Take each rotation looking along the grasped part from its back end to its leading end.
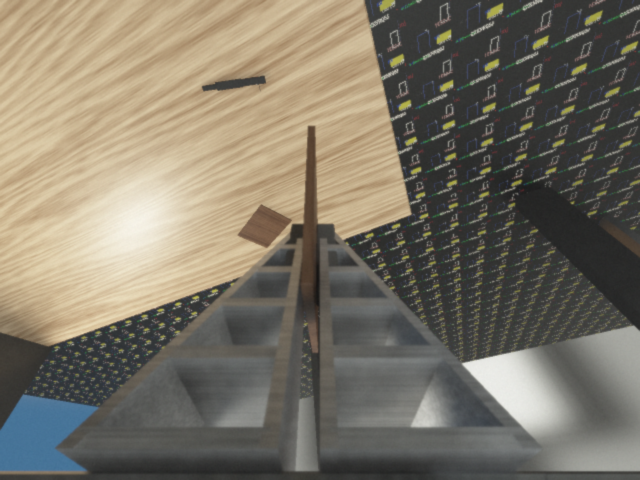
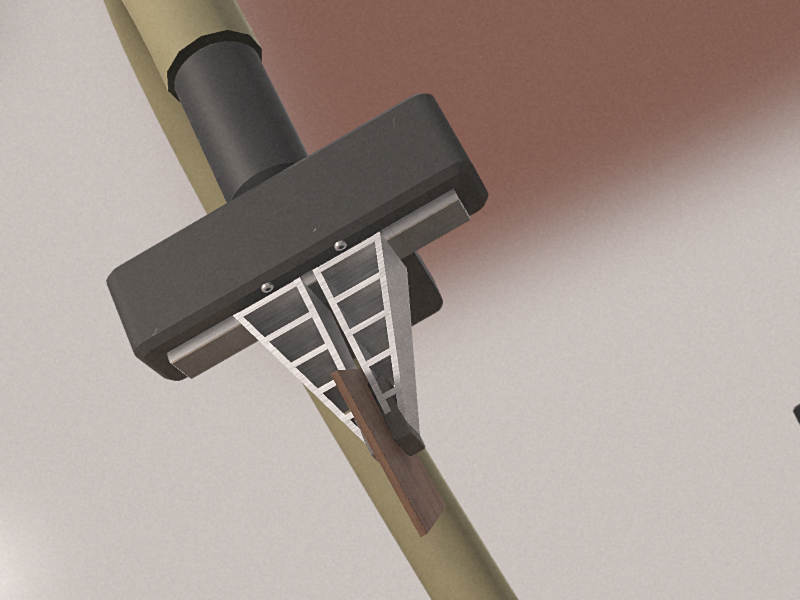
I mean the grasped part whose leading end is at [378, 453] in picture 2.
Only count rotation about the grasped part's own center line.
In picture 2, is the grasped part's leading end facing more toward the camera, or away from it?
toward

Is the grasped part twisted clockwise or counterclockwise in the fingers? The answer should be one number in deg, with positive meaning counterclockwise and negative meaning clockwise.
0.0
